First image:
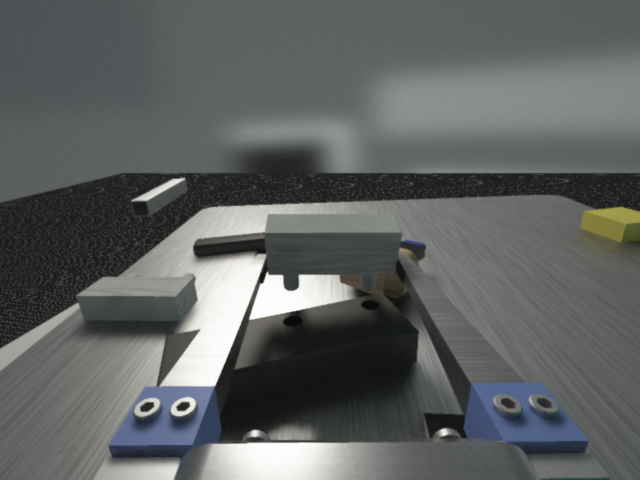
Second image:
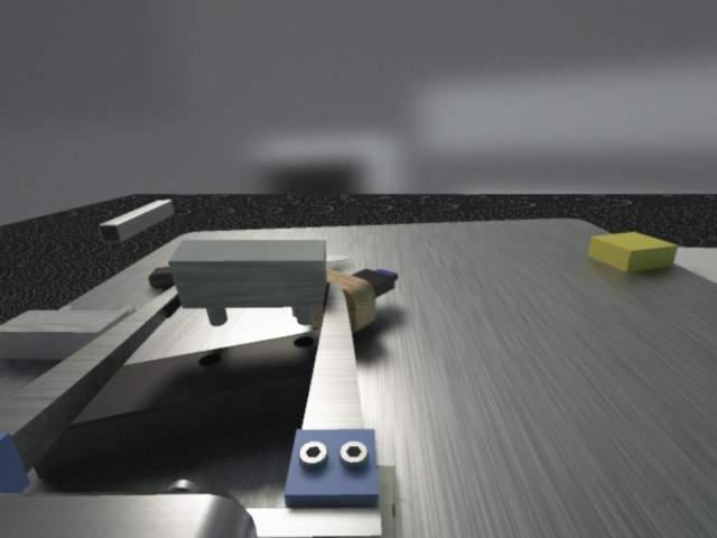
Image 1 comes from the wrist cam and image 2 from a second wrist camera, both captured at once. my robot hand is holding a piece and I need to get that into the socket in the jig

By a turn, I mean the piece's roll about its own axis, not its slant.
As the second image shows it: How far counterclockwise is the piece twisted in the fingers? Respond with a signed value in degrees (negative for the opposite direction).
2
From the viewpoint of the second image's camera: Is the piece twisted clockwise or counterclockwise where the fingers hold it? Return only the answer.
counterclockwise
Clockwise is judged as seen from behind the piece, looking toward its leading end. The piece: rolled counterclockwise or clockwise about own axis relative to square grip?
counterclockwise
